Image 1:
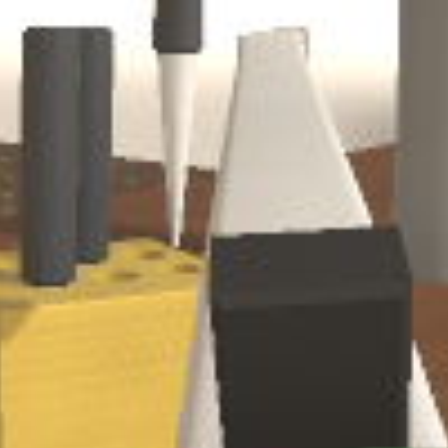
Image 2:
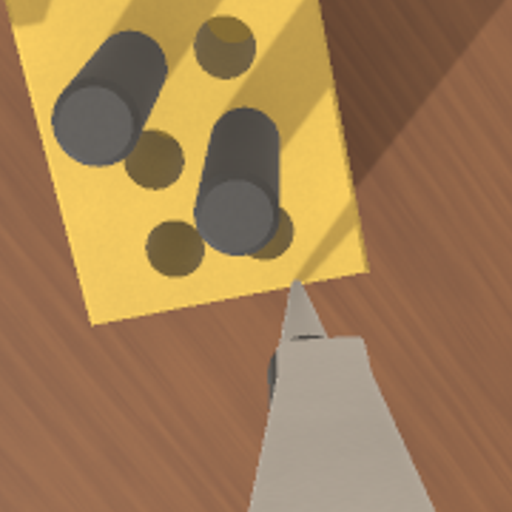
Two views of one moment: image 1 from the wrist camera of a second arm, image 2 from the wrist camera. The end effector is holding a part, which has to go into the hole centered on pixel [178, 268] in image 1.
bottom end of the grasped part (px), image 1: (174, 244)
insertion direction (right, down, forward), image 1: [-0.04, 1.00, 0.07]
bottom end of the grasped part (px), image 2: (296, 285)
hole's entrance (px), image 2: (175, 249)
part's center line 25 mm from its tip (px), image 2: (302, 330)
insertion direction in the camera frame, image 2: [-0.03, -0.38, 0.92]
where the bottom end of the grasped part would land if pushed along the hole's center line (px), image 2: (296, 283)
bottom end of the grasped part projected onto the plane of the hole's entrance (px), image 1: (174, 248)
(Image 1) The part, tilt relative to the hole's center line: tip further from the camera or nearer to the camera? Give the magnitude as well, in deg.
nearer, 1°
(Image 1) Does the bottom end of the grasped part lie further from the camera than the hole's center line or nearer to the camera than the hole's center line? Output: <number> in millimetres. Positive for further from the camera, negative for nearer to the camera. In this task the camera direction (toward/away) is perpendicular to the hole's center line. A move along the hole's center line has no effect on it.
21.0
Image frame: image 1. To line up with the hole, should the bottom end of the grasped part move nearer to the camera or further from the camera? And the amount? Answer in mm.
nearer, 21.0 mm
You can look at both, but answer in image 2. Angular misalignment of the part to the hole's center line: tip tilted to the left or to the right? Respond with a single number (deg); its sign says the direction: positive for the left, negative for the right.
1
